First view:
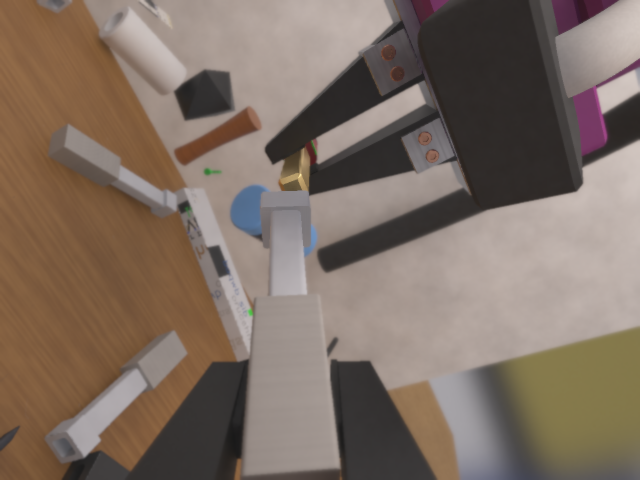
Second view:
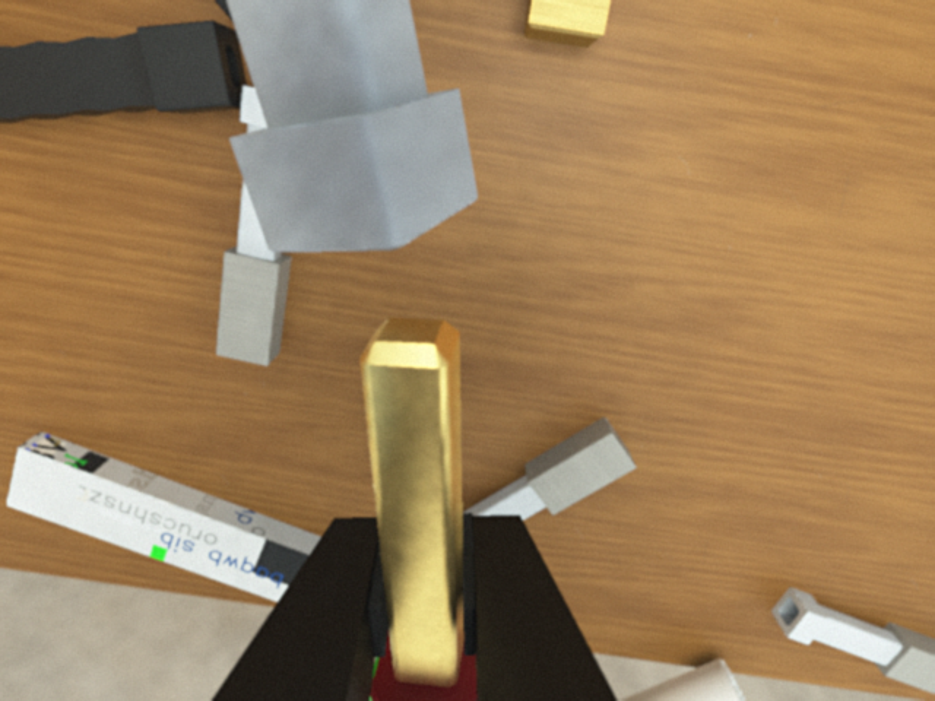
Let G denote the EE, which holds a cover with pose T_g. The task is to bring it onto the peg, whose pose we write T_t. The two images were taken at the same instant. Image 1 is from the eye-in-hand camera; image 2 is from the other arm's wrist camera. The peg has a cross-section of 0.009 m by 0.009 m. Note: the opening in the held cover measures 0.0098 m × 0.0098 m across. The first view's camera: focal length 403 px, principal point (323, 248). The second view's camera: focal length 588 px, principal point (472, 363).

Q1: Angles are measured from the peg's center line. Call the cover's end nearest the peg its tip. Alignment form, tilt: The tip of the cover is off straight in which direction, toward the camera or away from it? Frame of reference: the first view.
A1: The tip is off straight by 8° toward the camera.
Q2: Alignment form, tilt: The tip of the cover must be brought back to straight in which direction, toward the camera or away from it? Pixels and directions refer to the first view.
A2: The tip must be brought back 8° away from the camera.
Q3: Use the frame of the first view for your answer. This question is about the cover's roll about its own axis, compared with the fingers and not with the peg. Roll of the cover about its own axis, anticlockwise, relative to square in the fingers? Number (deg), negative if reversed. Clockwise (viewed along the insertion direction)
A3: 0
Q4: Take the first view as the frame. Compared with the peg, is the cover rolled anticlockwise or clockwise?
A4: clockwise
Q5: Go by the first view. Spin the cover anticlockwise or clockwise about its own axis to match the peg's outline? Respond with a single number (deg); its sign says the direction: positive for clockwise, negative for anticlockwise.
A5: -21
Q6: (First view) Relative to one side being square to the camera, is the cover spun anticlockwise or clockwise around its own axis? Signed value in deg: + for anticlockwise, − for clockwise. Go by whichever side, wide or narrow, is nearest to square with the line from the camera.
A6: 1
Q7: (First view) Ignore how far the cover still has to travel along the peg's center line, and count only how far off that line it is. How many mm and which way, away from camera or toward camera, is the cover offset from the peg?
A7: 5 mm away from the camera.
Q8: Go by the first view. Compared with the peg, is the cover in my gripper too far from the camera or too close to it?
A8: It's too far from the camera.
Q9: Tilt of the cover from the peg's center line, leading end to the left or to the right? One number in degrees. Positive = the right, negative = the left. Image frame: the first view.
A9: -6
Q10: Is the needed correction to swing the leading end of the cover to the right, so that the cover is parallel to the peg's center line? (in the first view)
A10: yes
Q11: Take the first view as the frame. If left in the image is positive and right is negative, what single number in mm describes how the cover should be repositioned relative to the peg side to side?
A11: -1 mm
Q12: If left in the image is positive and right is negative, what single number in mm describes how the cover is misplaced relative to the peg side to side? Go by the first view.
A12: +1 mm
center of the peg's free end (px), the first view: (293, 189)
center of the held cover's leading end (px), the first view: (285, 211)
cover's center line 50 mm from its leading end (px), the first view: (288, 316)
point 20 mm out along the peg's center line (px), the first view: (290, 209)
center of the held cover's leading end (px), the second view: (377, 224)
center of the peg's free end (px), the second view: (410, 330)
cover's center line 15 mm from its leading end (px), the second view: (333, 57)
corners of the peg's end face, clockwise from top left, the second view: (388, 316), (444, 319), (435, 345), (374, 342)
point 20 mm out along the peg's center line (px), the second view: (398, 116)
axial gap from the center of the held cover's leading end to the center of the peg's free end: 10 mm
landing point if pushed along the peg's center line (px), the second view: (384, 313)
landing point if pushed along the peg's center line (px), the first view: (287, 201)
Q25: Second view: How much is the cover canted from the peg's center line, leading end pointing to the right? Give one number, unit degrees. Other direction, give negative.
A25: 10
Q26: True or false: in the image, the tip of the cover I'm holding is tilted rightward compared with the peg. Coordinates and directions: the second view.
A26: True
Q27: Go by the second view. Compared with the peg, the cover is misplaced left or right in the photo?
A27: Left
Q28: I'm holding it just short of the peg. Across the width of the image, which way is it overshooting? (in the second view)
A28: To the left.
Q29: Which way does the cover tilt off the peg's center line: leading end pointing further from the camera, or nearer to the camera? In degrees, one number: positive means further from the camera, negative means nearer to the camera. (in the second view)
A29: -2
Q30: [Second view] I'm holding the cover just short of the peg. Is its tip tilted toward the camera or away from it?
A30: Toward the camera.
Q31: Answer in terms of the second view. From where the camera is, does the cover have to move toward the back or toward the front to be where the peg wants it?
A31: front
